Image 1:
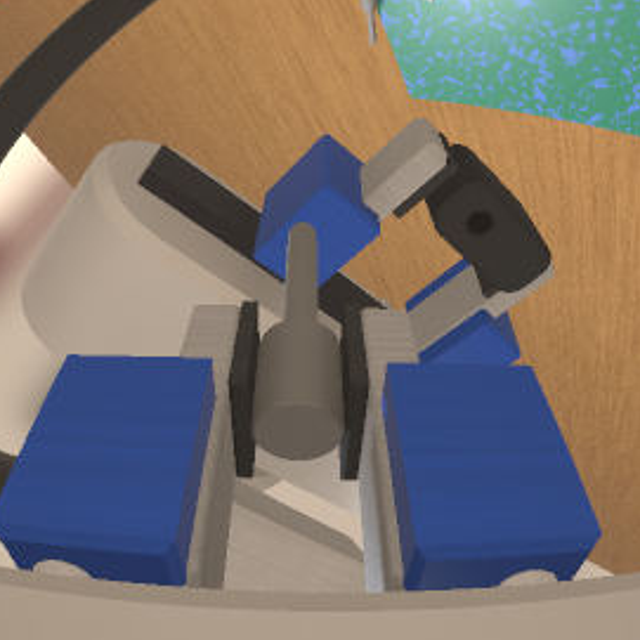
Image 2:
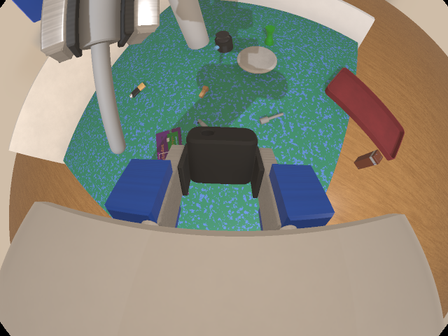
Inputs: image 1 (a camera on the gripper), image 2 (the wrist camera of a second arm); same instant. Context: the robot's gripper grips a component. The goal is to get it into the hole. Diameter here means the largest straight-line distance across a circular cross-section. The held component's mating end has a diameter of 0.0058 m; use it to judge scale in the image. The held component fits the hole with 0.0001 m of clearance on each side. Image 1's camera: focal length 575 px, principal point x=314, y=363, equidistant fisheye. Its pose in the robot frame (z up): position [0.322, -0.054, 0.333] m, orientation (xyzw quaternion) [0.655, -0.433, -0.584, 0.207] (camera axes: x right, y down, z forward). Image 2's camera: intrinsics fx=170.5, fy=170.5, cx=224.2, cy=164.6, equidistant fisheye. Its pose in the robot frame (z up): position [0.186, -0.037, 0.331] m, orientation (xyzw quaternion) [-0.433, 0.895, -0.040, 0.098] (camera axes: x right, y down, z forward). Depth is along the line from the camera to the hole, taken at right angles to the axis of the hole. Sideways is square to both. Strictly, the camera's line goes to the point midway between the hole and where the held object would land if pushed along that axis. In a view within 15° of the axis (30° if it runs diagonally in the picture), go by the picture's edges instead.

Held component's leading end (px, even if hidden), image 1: x=302, y=229
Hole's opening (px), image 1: x=480, y=224
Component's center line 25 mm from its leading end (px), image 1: x=300, y=303
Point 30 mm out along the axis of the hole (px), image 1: x=519, y=308
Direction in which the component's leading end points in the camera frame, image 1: [0.00, -0.68, 0.73]
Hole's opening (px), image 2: x=207, y=132
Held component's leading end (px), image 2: x=120, y=152
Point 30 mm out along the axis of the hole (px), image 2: x=208, y=63
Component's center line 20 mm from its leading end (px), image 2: x=106, y=97
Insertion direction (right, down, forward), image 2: [-0.04, 0.81, 0.59]
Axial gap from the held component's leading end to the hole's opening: 0.0043 m
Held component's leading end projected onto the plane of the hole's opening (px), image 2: x=123, y=162
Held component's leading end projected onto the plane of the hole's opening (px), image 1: x=303, y=219
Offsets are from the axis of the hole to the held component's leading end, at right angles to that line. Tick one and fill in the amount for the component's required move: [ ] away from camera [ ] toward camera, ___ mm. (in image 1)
Away from camera, 11.0 mm
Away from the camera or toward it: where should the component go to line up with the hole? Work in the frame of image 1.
Away from it
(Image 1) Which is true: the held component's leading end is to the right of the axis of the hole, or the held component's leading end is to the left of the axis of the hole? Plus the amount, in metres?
0.0367 m left
